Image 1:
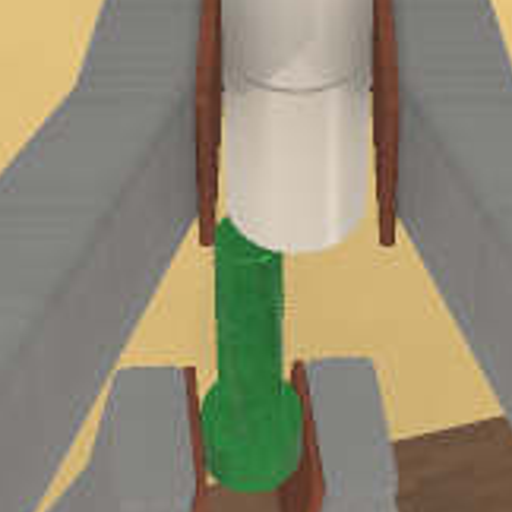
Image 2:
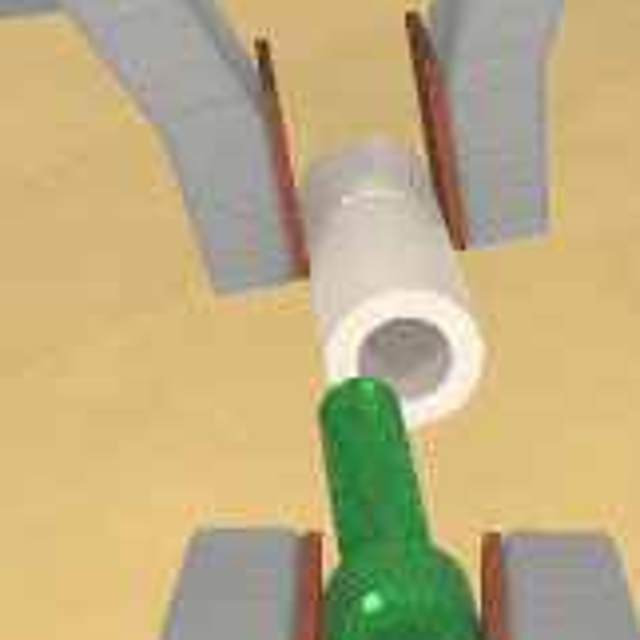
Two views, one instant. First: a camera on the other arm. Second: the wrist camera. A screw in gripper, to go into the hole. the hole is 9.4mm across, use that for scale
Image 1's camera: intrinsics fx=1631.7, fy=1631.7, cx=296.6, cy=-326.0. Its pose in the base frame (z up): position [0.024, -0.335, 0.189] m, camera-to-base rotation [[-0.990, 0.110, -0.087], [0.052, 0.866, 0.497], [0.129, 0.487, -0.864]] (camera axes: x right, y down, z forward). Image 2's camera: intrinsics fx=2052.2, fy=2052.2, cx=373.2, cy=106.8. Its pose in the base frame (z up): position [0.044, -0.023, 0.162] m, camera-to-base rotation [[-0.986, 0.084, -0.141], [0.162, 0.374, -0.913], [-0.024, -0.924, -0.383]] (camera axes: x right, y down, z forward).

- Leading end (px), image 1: (248, 233)
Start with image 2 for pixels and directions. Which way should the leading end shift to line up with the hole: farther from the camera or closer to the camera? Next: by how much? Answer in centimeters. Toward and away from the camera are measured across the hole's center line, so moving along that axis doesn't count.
Closer, 0.06 cm
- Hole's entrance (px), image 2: (404, 360)
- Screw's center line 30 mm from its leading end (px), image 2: (395, 599)
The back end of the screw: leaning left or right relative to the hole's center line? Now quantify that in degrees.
0°
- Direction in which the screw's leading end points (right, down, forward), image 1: [0.00, -0.87, -0.49]
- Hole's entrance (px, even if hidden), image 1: (296, 197)
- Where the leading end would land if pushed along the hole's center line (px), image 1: (247, 192)
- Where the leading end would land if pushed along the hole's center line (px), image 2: (352, 377)
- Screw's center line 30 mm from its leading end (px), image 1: (250, 409)
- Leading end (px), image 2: (358, 410)
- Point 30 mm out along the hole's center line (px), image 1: (295, 379)
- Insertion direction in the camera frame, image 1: [0.00, -0.87, -0.49]
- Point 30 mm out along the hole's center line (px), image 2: (447, 534)
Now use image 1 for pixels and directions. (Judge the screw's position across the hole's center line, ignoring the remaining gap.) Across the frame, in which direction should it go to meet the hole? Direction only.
right
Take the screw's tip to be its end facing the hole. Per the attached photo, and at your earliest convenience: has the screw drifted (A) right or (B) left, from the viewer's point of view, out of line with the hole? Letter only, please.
B
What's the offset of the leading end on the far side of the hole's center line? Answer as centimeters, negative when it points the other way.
0.09
